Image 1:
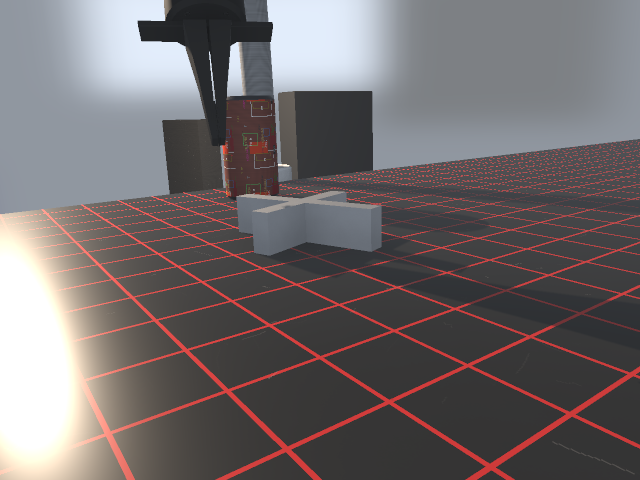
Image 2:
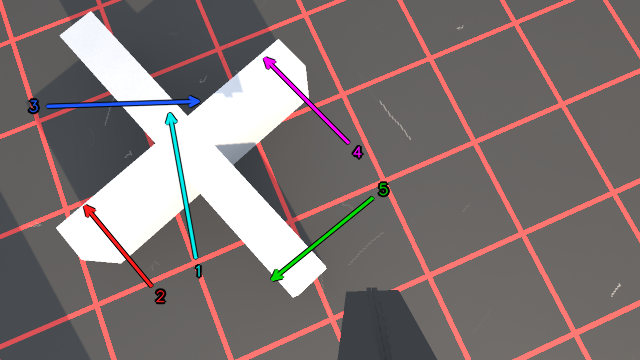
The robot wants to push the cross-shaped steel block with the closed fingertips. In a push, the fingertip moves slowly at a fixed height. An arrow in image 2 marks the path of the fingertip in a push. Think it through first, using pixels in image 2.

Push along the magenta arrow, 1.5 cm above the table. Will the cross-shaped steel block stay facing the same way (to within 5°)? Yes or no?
Center of mass: (196, 155)
Path: (348, 142) to (265, 59)
Looking along the push, its line passes 4.8 cm right of the center of mass.
Pushing on the right turns it counterclockwise.
Answer: No
